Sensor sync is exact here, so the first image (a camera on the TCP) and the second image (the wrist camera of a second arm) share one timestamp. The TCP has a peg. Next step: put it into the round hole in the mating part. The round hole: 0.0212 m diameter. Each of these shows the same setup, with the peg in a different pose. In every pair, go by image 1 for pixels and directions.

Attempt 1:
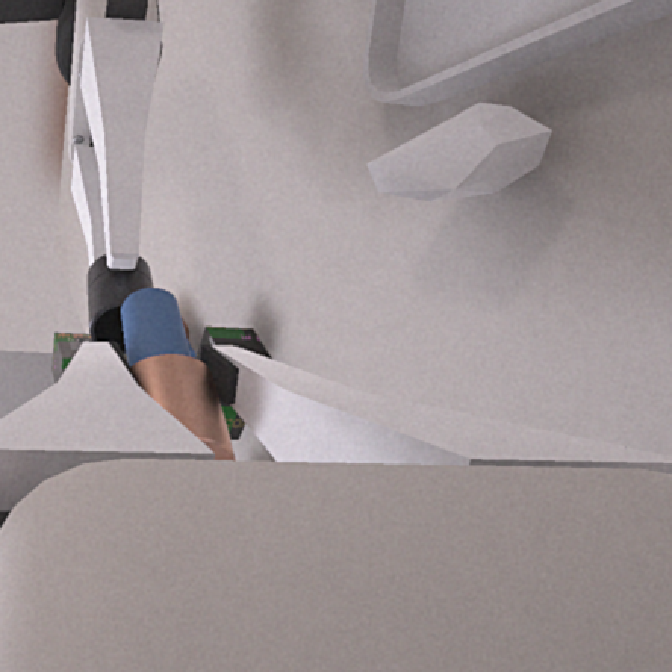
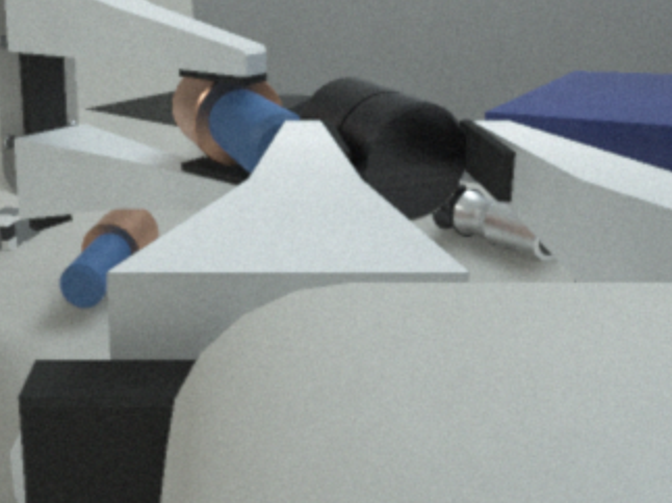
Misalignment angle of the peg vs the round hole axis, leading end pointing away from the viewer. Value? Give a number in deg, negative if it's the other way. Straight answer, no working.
-2
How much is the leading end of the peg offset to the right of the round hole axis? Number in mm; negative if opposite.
8.7
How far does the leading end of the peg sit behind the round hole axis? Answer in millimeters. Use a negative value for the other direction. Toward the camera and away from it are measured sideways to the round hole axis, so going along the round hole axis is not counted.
-11.8

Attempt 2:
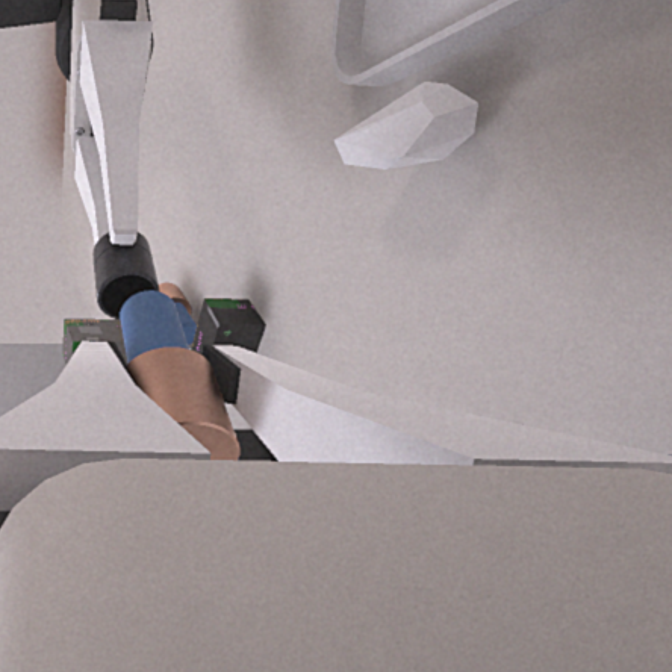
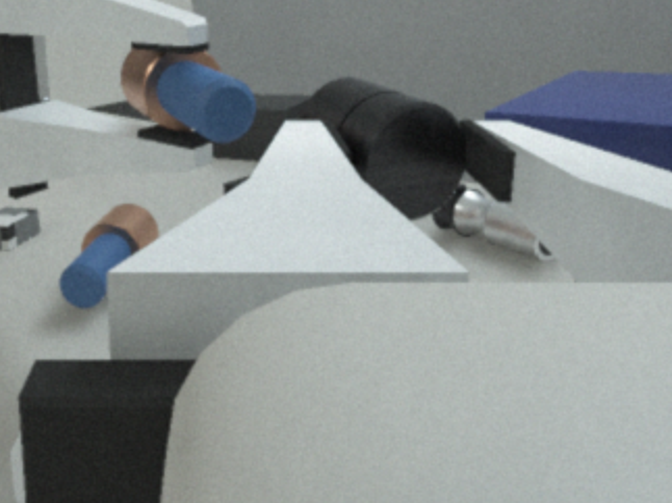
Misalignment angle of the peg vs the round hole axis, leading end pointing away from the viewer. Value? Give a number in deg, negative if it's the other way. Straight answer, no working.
4
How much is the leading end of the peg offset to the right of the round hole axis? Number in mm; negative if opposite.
5.6
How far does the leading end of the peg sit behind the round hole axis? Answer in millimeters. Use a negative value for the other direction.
-17.6

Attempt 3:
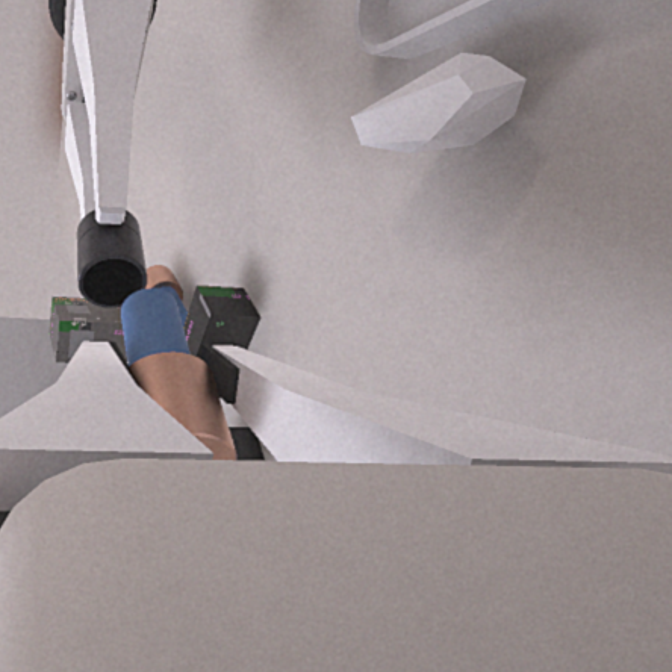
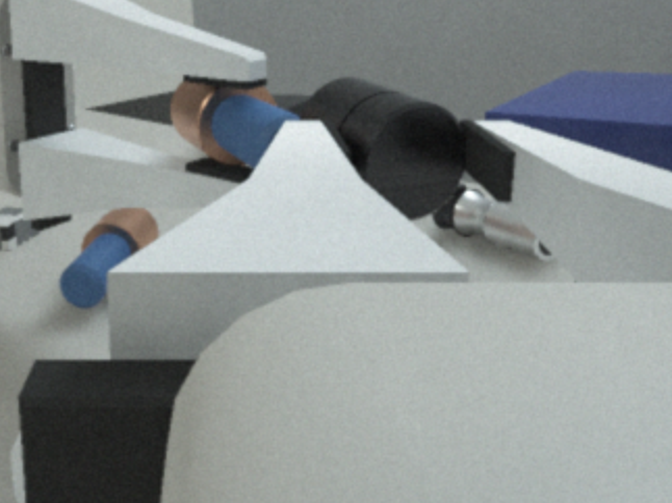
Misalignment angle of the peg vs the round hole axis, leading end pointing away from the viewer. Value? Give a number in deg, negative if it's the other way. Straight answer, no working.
3
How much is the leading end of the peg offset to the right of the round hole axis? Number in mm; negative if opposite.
10.7
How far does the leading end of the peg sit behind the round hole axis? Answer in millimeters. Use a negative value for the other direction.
-3.4

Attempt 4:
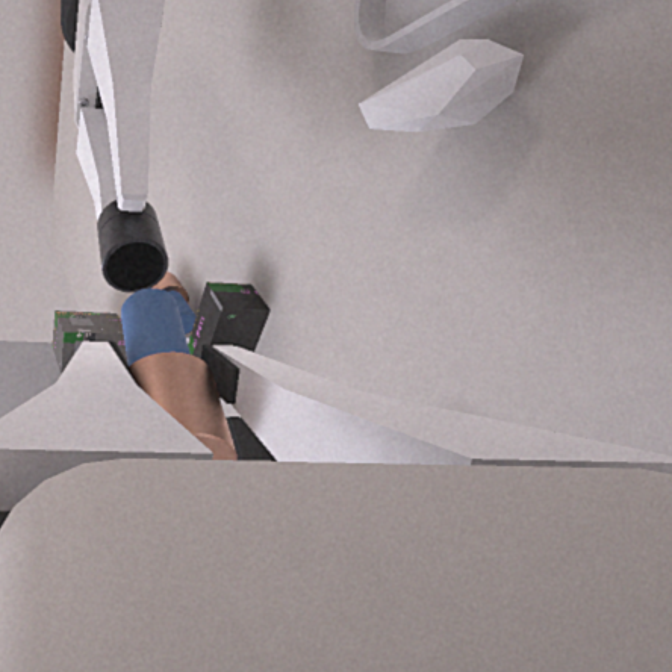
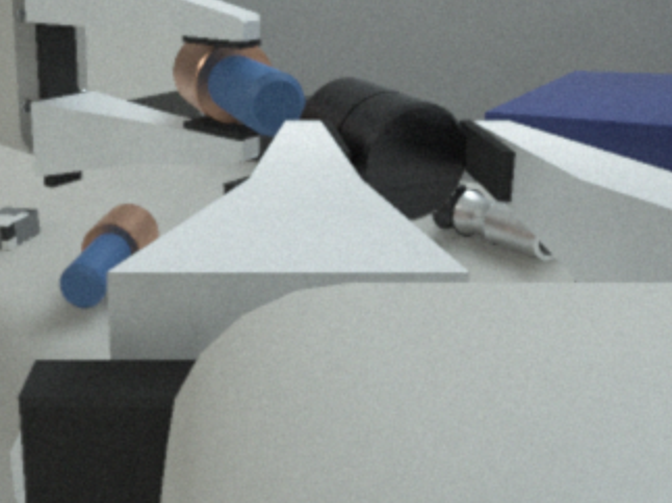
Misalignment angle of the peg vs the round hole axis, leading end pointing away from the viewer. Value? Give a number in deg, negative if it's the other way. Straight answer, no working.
0
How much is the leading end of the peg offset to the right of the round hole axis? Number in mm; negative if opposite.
1.7
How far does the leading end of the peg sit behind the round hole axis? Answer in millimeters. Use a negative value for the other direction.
-4.7
